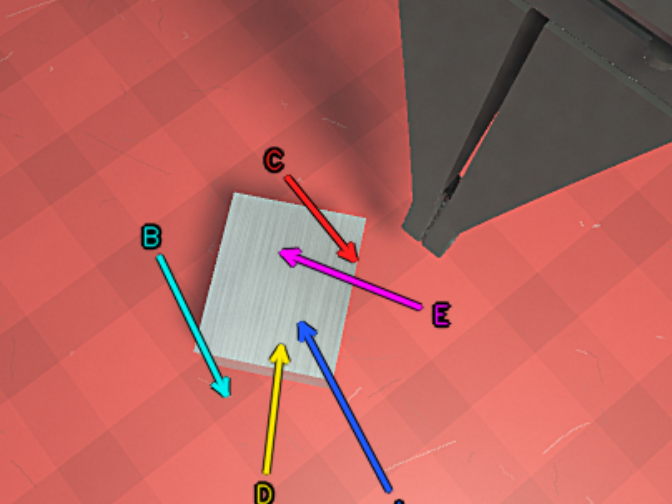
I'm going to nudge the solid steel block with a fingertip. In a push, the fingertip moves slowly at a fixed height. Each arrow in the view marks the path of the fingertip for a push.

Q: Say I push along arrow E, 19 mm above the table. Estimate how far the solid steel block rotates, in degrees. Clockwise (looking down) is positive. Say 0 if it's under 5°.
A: -43
